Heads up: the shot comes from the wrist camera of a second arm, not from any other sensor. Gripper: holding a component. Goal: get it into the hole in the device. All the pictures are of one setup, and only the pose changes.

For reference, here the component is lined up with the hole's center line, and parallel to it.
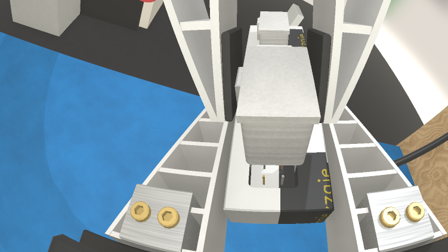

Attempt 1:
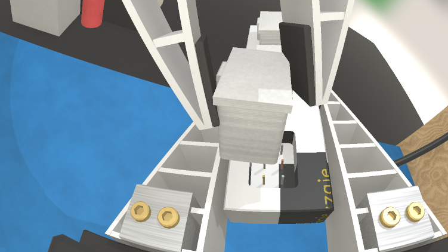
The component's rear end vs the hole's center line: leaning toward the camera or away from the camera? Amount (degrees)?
away, 8.6°

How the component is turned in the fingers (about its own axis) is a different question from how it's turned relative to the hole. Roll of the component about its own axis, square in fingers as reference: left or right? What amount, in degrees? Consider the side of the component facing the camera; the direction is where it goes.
left, 16.9°

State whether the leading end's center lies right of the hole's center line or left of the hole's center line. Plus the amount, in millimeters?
left, 6.4 mm

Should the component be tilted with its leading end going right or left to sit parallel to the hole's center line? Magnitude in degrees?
right, 5.9°

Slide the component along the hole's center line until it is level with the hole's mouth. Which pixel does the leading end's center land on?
[253, 156]

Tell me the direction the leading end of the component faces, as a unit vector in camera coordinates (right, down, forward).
[-0.11, 0.81, 0.57]

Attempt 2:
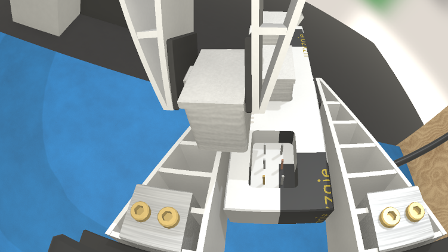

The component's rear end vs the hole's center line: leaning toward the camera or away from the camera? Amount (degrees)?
away, 2.6°

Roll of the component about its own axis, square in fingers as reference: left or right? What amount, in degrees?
0.0°

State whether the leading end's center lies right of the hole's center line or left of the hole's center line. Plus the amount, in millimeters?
left, 13.6 mm

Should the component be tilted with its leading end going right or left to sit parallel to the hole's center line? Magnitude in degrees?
right, 0.5°

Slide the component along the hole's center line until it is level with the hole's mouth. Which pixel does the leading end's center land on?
[230, 140]

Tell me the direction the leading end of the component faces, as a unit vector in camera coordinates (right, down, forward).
[-0.01, 0.75, 0.66]

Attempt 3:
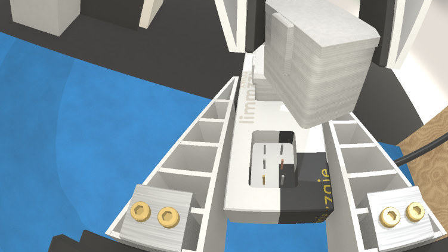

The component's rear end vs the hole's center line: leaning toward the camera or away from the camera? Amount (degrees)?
away, 3.1°

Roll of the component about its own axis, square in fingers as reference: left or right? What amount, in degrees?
right, 32.0°

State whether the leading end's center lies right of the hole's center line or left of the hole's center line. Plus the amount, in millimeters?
right, 6.8 mm

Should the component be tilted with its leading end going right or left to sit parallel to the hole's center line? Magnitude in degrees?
right, 1.0°

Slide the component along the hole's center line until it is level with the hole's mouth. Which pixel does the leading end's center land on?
[295, 150]

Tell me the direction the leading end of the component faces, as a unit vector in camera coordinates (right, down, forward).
[-0.03, 0.76, 0.65]

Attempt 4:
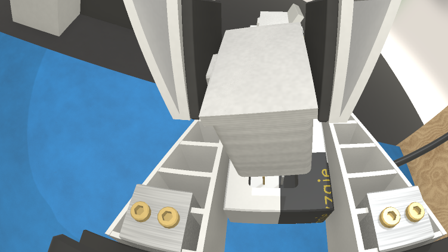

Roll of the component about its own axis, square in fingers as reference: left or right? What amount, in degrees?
0.0°

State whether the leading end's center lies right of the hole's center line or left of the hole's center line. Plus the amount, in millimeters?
left, 0.3 mm

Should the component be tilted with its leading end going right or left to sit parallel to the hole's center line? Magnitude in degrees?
left, 7.9°

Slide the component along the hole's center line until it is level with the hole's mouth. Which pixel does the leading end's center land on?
[271, 178]

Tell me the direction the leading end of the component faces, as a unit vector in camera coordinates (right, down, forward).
[0.13, 0.72, 0.68]

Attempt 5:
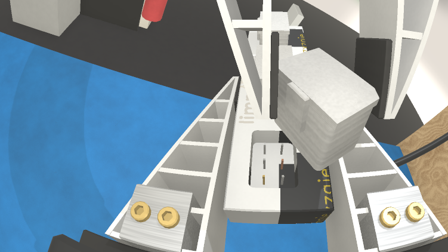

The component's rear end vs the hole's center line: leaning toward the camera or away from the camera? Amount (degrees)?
away, 2.8°

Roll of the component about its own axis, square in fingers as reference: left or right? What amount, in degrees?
right, 31.9°

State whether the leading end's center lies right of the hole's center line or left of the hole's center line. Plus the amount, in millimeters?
right, 10.8 mm

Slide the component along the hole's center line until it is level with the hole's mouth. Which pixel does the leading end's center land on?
[307, 156]

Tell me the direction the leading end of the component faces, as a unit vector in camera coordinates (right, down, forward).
[-0.01, 0.76, 0.65]

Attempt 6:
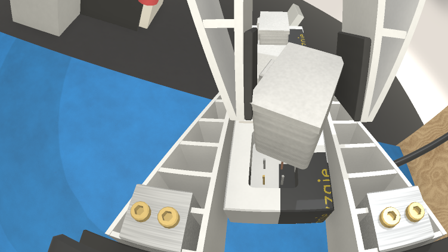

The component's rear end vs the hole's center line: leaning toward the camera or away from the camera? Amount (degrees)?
toward, 1.7°

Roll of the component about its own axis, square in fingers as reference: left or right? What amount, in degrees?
left, 24.5°

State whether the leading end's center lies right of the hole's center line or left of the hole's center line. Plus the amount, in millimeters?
right, 5.3 mm

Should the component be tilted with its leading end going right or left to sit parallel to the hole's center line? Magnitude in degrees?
left, 0.5°

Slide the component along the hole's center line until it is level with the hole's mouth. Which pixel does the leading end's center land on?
[290, 155]

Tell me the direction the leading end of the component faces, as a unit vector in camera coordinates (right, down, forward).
[0.01, 0.70, 0.71]

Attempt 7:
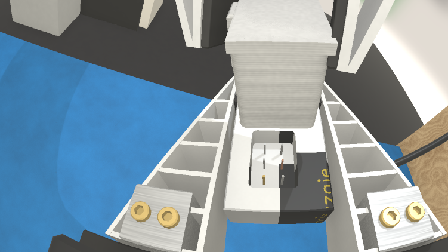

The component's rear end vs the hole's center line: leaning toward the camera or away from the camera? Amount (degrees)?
toward, 0.1°

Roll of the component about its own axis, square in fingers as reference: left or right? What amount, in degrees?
right, 14.7°

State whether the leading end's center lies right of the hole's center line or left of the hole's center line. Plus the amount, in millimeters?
0.0 mm

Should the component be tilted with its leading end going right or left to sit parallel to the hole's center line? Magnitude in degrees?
left, 0.4°

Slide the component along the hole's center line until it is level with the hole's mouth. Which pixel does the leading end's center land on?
[273, 157]

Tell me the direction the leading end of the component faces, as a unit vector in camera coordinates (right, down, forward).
[0.00, 0.72, 0.69]
